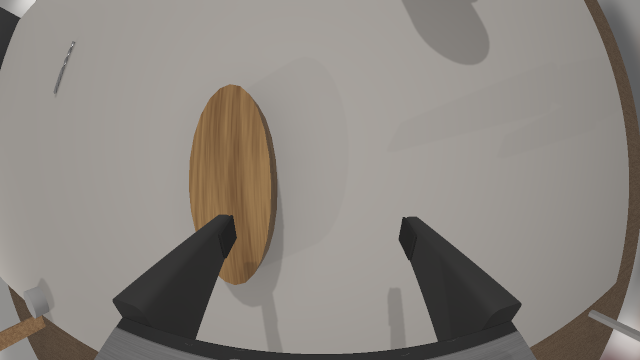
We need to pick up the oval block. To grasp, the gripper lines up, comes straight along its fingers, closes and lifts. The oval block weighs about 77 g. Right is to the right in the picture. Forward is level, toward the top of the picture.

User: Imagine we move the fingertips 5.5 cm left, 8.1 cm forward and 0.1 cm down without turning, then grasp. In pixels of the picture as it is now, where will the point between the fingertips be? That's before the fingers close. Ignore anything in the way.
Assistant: [218, 78]

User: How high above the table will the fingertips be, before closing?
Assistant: 4.5 cm

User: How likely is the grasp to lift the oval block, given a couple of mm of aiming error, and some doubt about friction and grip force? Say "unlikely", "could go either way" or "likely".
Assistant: unlikely
